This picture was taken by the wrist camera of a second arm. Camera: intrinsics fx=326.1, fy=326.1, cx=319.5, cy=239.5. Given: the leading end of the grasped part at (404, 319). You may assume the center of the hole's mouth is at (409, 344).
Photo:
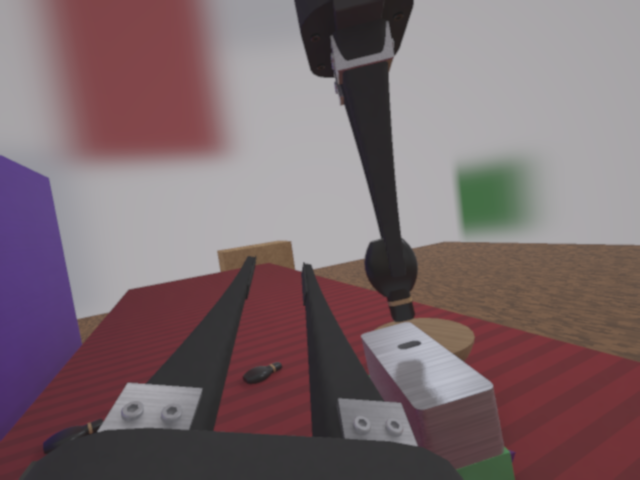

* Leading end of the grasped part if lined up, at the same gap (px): (404, 319)
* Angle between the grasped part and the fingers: 3.9 degrees

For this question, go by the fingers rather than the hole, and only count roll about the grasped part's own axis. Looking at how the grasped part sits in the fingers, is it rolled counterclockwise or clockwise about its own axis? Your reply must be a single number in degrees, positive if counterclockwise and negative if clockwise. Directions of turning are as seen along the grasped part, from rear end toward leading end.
0.0
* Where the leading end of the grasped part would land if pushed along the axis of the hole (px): (409, 344)

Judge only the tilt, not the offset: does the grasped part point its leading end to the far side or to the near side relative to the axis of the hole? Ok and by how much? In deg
Far side, 0.8 degrees

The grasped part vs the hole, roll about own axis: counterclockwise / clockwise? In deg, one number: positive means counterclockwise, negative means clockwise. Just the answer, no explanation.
-12.9
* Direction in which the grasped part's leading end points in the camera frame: [0.26, 0.96, 0.09]
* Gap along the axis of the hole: 16 mm
